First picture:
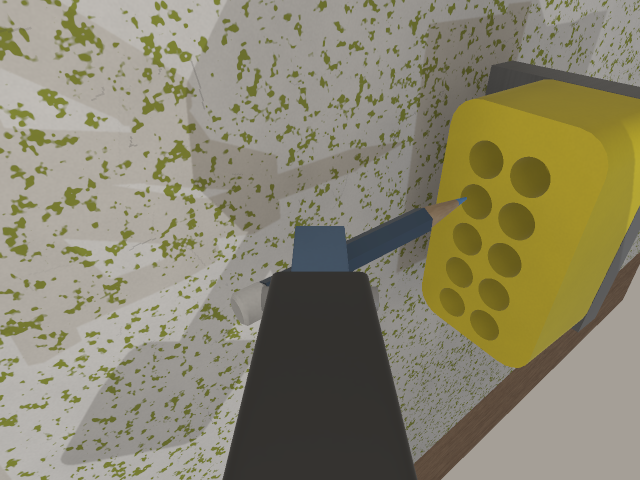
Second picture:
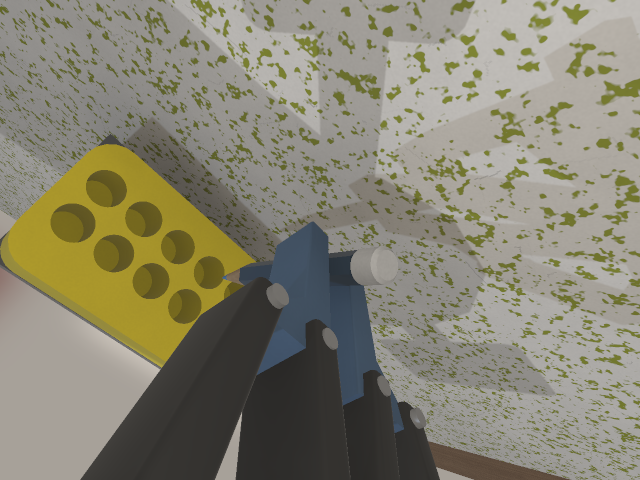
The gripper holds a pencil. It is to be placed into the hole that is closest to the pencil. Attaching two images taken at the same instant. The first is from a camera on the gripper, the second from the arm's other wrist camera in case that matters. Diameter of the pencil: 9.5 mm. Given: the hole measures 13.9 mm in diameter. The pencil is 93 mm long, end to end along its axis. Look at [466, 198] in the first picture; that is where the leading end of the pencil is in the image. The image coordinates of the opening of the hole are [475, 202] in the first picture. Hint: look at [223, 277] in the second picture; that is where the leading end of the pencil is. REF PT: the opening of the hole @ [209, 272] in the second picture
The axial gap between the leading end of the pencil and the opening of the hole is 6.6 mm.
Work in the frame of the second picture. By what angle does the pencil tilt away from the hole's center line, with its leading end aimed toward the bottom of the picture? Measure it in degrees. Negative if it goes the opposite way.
1
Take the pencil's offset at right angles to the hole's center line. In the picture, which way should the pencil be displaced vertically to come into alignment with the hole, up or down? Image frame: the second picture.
Up
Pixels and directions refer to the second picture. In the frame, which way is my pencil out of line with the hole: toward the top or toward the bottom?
bottom
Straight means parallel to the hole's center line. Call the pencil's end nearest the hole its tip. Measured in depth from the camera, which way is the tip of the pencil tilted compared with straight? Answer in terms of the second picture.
Away from the camera
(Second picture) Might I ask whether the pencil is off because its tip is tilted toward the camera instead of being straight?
No
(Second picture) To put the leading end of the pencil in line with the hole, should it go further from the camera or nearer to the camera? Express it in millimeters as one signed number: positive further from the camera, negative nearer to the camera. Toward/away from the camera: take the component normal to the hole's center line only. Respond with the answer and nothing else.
-3
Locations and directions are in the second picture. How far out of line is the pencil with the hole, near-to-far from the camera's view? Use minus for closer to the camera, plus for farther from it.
+3 mm
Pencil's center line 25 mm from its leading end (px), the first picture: [417, 222]
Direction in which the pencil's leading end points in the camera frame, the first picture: [0.81, -0.37, 0.46]
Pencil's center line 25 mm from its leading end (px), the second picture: [252, 275]
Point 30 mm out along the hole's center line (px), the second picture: [245, 270]
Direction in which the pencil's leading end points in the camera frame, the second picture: [-0.61, 0.10, 0.79]
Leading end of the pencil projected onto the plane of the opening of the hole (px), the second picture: [216, 277]
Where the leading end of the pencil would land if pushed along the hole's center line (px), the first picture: [477, 193]
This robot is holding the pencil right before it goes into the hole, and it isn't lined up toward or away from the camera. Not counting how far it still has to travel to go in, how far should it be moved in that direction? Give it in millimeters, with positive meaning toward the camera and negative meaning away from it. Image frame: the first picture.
-3 mm
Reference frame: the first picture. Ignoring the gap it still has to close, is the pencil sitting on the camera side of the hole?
Yes
